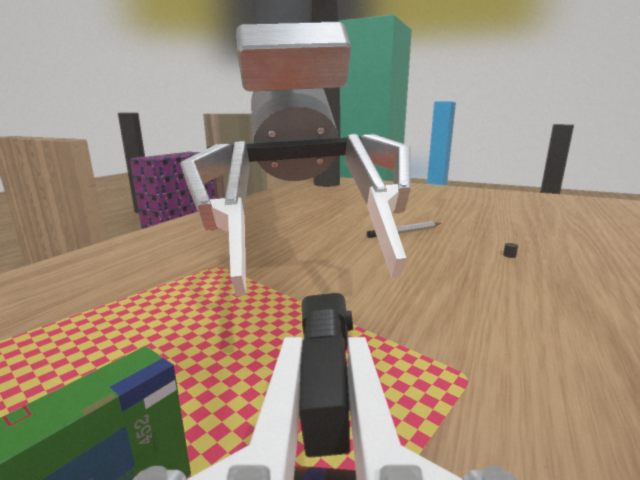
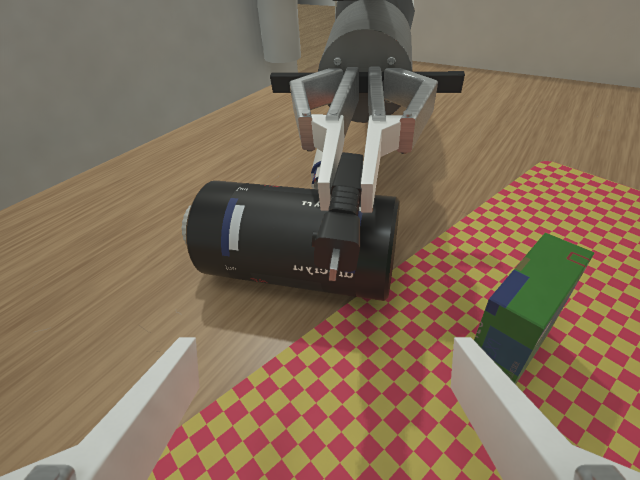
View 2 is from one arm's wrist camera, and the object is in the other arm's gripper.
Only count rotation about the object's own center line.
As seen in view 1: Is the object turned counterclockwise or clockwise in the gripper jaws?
Counterclockwise
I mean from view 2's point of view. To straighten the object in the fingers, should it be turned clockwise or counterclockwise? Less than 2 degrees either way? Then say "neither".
Counterclockwise
